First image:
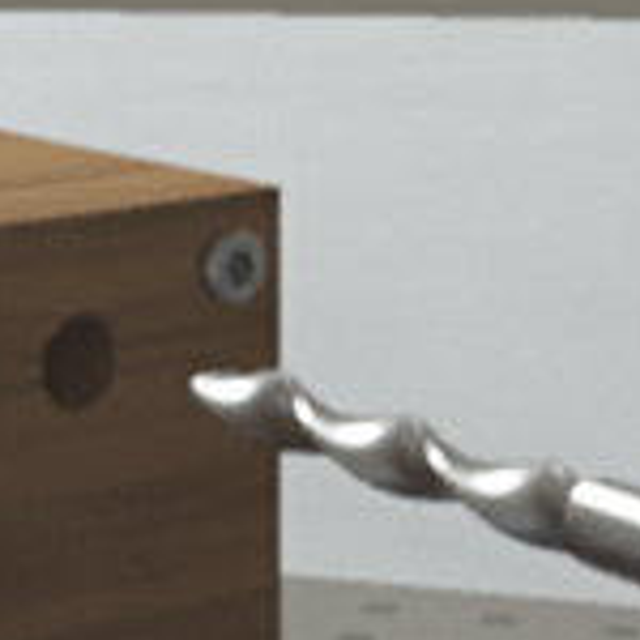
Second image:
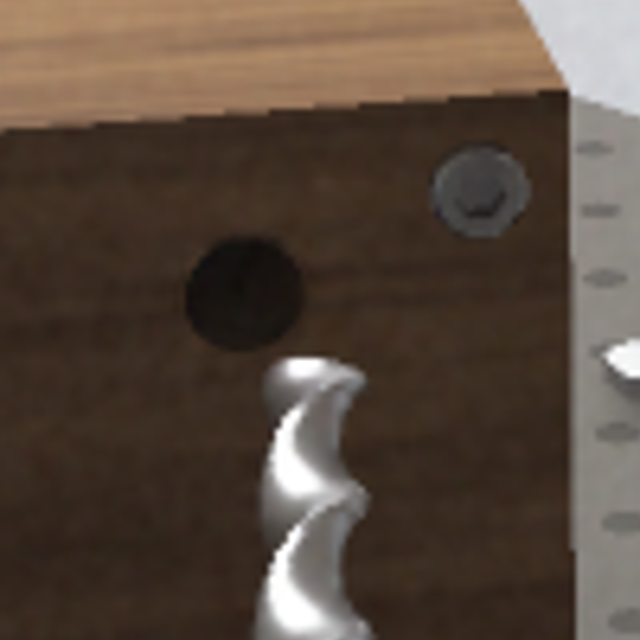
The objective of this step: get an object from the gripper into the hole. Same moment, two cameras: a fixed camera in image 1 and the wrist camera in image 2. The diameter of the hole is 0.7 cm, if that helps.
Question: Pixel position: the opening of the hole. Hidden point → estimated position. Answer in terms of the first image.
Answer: (83, 366)

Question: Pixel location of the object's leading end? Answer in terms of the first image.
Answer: (223, 390)

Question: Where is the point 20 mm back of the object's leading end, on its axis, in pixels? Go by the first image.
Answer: (395, 451)

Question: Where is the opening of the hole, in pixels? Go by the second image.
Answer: (245, 300)

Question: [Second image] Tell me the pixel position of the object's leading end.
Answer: (316, 381)

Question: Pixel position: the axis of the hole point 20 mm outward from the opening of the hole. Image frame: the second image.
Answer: (285, 446)

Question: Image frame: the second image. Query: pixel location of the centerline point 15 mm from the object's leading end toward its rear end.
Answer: (315, 502)

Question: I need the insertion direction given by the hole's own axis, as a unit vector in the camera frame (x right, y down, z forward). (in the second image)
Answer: [-0.15, -0.31, 0.94]

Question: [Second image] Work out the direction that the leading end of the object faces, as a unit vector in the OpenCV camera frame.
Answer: [-0.02, -0.32, 0.95]

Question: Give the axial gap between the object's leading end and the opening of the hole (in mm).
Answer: 12.3

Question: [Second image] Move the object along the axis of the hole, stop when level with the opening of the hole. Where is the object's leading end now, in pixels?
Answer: (290, 295)

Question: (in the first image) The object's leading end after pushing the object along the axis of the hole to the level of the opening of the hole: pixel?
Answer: (111, 360)

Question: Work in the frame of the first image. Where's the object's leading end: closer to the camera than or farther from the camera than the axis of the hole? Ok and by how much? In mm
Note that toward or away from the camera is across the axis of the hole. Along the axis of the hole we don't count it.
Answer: 2.4 mm farther

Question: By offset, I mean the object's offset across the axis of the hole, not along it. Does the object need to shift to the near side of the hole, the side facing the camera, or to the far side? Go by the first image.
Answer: near

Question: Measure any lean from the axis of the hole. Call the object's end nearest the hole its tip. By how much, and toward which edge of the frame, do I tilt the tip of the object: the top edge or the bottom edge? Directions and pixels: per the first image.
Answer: 3° toward the bottom edge

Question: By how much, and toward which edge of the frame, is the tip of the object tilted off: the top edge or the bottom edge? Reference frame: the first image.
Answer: 3° toward the top edge

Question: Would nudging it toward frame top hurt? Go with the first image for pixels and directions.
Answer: Yes

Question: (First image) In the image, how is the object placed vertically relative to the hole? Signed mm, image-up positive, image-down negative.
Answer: +1.0 mm

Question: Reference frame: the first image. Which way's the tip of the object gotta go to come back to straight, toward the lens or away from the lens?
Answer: Toward

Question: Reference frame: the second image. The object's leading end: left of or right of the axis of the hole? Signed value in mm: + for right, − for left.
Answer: 2.6

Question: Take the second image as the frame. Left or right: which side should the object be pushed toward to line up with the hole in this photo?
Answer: left
